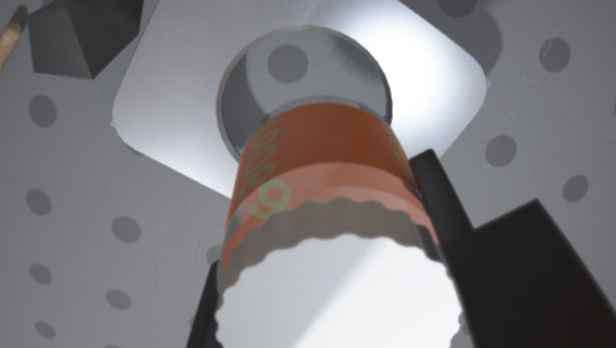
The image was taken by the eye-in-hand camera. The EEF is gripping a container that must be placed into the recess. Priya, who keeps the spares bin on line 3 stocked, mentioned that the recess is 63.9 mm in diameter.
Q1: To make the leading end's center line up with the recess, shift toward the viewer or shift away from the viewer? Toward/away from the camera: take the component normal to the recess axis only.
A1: Toward

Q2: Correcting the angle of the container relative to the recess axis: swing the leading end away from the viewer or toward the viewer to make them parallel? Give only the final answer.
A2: Away

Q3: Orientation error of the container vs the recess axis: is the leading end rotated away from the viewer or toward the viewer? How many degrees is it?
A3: Toward, 2°

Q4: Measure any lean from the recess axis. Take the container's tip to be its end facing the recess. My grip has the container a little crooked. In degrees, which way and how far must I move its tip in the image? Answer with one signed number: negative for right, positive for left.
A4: -2°

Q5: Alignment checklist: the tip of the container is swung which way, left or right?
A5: left

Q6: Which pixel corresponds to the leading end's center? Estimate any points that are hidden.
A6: (321, 170)

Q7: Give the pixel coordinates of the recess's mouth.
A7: (304, 113)

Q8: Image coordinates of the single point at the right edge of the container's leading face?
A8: (396, 168)

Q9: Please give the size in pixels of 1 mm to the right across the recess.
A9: 2.6

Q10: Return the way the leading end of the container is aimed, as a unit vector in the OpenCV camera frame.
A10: [-0.06, -0.61, 0.79]

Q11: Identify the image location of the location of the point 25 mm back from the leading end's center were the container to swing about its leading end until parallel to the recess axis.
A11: (324, 209)

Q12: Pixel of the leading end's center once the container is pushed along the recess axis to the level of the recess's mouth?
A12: (319, 139)

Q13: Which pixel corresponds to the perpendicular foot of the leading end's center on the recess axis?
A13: (303, 140)
